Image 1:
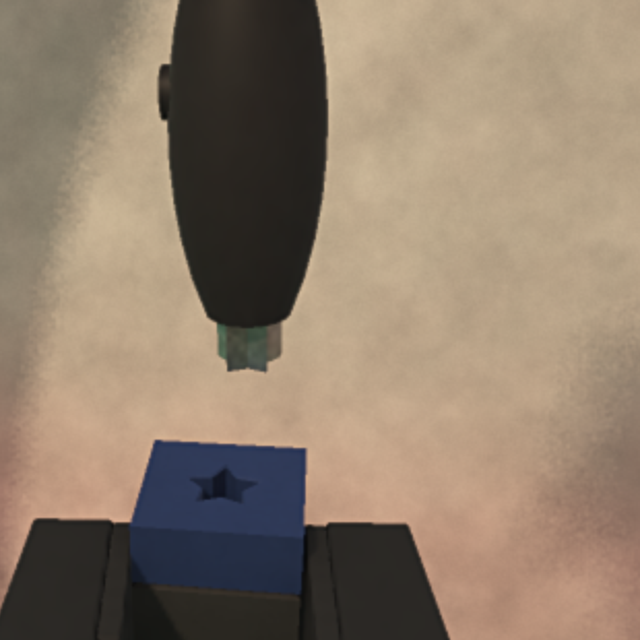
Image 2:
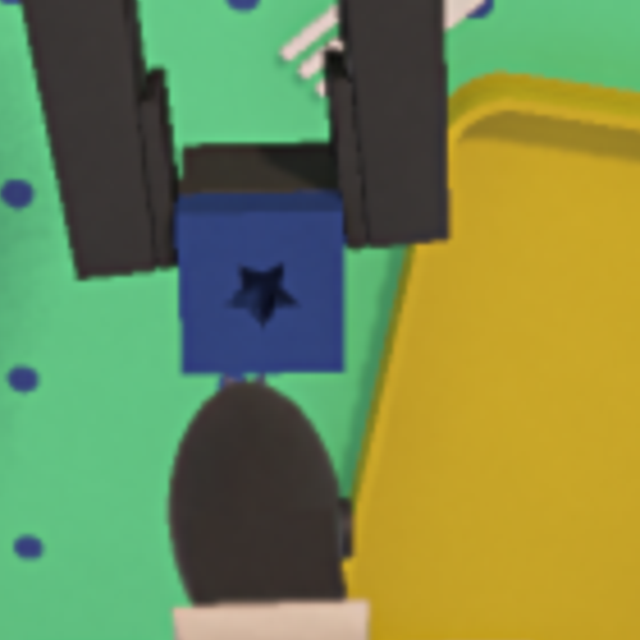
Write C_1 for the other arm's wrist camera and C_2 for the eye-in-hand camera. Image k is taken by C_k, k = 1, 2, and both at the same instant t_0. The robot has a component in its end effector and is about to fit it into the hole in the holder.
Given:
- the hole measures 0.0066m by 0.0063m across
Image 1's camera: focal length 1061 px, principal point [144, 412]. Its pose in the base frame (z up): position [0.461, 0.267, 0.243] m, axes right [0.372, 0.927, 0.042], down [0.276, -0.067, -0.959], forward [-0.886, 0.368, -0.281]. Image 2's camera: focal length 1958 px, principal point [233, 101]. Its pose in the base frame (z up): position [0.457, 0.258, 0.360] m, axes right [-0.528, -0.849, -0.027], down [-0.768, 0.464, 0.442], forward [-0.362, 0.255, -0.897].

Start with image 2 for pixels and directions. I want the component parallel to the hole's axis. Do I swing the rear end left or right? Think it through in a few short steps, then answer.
Tip at [244, 400]
30 mm back along its center line: [260, 567]
If it were straight, that would be at [247, 566]
The difference has a component of 12.3 px right
At about 14.03 px/mm, that's 12.3 / 14.03 = 0.9 mm
Its rear end leans asin(0.9 / 30) = 2° that way, so its tip points left
So: Left
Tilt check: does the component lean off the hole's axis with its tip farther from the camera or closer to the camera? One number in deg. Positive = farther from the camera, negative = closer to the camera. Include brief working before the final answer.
If it were straight, the component would be seen about 23° from end-on
It's seen about 23° from end-on
Its rear end leans 23 - 23 = 0°
So: 0
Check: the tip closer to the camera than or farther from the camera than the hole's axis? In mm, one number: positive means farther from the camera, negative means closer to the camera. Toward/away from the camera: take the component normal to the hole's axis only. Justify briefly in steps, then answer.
Image 2: tip at [244, 400], hole at [261, 294]
Image 1: tip at [248, 361], hole at [223, 484]
Let g be the gap along the axis, d the offset away from image 2's camera, and s the offset to the right in image 2
s ≈ -1.8 mm
In image 2 it looks 8.9 mm out along the axis: 0.34 g + 0.94 d + 0.01 s = 8.9
In image 1 it looks 11.4 mm out along the axis: 0.85 g + 0.53 d + 0.04 s = 11.4
Solving: g = 9.8 mm, d = 5.9 mm
So: +5.9
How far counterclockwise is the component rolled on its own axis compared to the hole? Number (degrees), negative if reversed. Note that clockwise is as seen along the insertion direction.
0
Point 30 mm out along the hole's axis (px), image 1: [227, 160]
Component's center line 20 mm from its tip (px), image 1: [247, 143]
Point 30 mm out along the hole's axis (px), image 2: [267, 430]
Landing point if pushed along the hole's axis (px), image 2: [244, 357]
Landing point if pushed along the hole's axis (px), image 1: [246, 453]
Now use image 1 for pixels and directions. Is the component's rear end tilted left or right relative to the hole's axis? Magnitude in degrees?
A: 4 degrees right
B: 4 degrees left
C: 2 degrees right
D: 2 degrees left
D
